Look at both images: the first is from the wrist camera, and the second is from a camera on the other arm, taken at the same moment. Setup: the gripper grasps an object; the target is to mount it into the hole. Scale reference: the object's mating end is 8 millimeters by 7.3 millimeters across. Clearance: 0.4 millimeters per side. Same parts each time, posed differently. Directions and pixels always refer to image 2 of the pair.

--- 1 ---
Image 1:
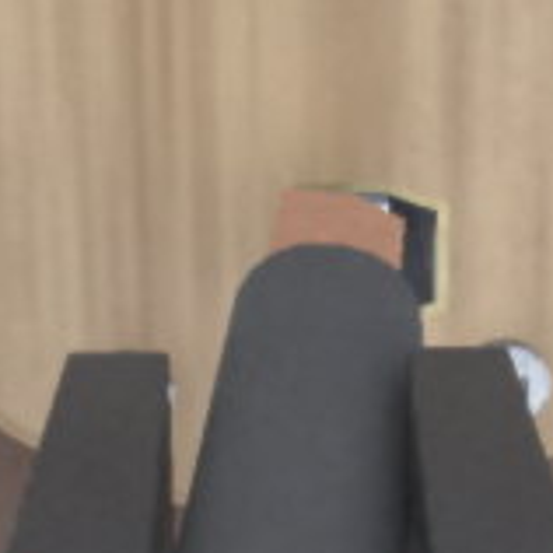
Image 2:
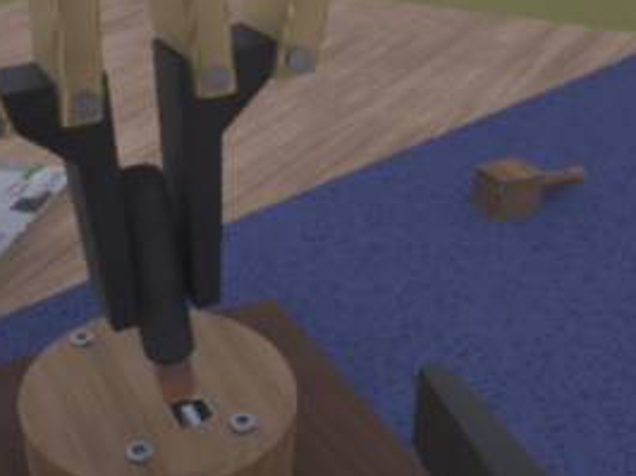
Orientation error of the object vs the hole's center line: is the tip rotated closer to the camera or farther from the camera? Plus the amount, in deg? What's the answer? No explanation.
farther, 2 degrees
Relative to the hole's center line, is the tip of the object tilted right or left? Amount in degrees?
right, 7 degrees
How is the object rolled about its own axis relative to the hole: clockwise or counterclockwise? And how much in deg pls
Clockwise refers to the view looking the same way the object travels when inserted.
clockwise, 6 degrees
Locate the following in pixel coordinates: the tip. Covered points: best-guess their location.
(177, 389)
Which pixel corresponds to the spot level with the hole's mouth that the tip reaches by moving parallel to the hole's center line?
(177, 407)

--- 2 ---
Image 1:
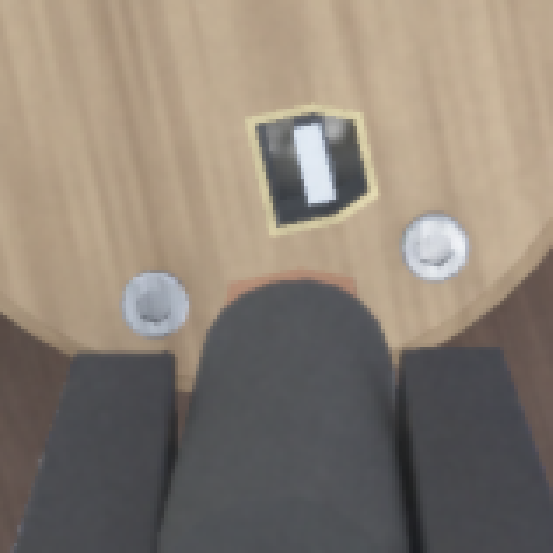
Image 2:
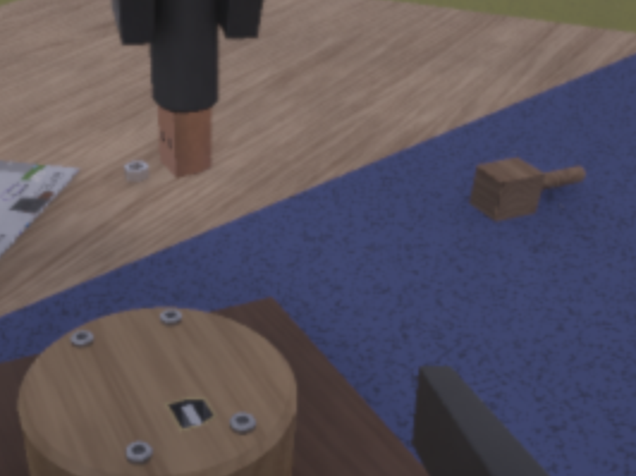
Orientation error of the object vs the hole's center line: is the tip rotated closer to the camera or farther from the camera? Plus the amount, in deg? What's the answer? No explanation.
0 degrees
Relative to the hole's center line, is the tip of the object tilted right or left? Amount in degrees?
0 degrees
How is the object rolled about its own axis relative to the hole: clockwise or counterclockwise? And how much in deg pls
0 degrees
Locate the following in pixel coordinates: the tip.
(186, 166)
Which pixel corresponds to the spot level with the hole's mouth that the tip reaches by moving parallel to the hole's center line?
(192, 411)

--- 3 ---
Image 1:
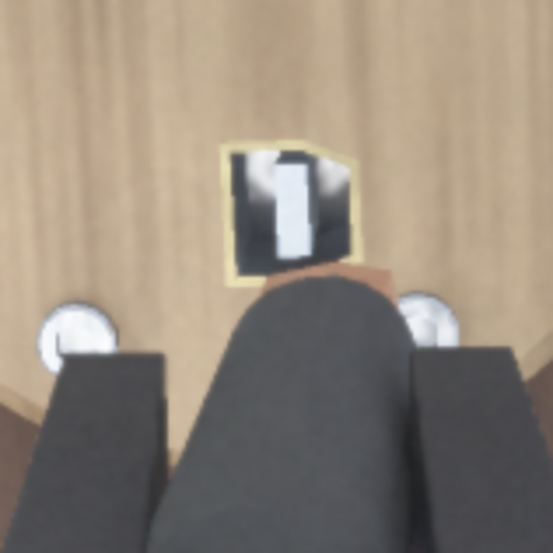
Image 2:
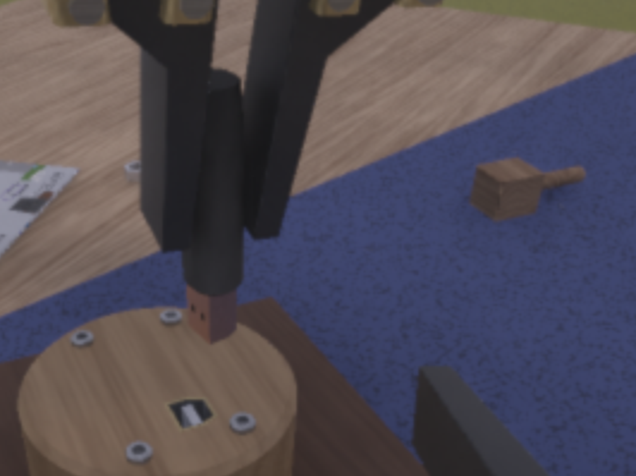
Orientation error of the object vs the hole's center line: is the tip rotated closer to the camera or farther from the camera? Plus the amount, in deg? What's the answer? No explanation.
0 degrees
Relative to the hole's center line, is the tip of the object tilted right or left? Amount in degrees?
right, 1 degree
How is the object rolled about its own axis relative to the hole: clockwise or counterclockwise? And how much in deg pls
counterclockwise, 11 degrees
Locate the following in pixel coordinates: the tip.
(214, 329)
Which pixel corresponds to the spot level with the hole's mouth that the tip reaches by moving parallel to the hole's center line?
(214, 413)
